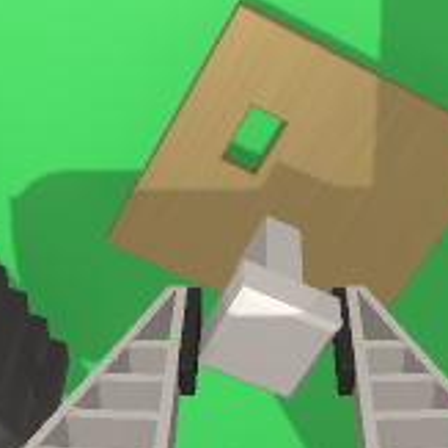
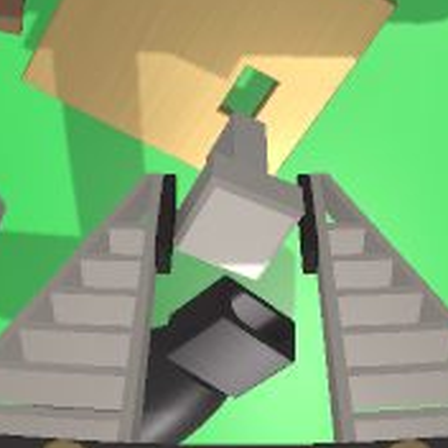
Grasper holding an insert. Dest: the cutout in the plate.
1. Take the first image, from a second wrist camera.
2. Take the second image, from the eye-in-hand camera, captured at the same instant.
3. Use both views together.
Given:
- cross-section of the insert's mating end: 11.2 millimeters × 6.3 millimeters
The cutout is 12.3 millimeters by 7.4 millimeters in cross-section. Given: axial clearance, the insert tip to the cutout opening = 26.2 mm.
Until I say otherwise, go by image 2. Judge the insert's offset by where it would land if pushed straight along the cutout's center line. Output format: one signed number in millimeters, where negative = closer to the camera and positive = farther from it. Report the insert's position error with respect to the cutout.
-7.0
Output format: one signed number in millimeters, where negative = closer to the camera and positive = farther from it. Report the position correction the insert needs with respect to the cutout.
7.0
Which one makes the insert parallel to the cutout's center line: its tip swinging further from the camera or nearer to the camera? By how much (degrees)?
Nearer, 2°
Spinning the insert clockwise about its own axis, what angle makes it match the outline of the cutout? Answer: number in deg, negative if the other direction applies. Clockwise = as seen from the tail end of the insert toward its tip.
+2
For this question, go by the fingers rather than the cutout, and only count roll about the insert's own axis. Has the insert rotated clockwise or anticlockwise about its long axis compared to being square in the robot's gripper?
Clockwise
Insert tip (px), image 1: (267, 248)
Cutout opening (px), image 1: (253, 142)
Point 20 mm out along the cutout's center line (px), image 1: (257, 193)
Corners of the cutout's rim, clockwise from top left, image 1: (252, 107), (287, 124), (254, 176), (221, 159)
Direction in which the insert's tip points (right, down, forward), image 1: [0.00, -0.37, 0.93]
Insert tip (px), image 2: (235, 140)
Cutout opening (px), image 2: (248, 96)
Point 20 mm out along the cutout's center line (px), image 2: (244, 152)
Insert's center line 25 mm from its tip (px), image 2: (235, 228)
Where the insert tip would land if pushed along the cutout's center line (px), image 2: (241, 67)
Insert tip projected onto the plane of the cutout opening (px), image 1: (261, 175)
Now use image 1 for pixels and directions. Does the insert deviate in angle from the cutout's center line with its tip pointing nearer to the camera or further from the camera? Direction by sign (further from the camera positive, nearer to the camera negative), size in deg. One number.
-1
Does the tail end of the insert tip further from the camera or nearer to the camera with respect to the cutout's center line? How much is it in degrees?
Further, 1°
